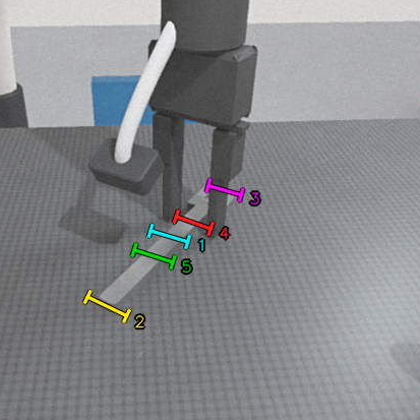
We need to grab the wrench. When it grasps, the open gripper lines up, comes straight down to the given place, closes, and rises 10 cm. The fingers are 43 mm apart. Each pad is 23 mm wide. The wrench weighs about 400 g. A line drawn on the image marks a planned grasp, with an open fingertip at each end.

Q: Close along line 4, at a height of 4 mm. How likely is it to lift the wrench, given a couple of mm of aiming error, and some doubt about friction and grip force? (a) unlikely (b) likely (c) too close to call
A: b
